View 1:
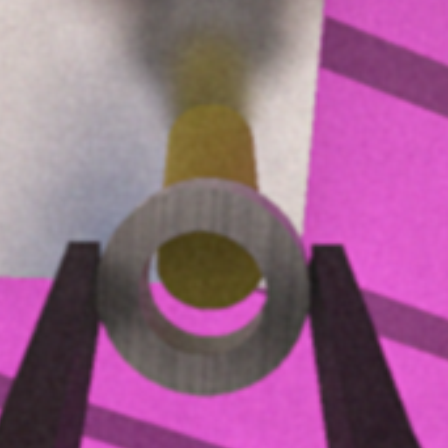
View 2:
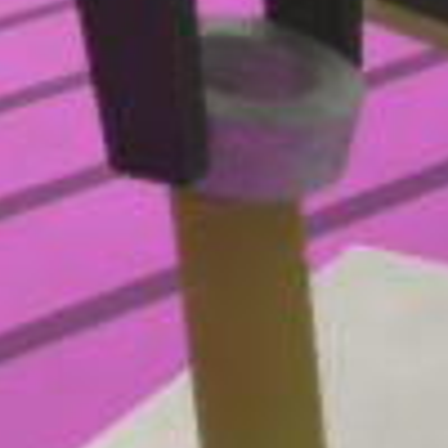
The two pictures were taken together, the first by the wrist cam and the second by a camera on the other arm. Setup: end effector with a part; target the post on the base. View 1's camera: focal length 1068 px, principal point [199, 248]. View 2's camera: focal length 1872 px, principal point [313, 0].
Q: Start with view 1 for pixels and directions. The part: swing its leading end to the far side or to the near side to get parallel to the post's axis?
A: near side
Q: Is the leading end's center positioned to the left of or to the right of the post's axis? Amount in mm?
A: 0 mm
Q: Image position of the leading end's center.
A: [208, 277]
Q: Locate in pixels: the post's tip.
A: [210, 263]
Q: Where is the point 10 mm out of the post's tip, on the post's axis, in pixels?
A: [210, 292]
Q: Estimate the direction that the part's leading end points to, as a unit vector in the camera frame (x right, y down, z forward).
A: [0.10, -0.19, 0.98]
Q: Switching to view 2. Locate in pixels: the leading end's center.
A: [230, 139]
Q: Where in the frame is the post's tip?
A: [232, 173]
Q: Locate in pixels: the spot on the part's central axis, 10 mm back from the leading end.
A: [244, 77]
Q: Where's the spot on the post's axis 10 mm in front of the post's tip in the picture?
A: [225, 108]
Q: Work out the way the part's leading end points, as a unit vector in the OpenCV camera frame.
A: [-0.21, 0.90, 0.39]
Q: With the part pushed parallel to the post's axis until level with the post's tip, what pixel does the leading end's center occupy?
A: [234, 173]
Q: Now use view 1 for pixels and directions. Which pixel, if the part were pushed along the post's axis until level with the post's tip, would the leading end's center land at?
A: [208, 263]
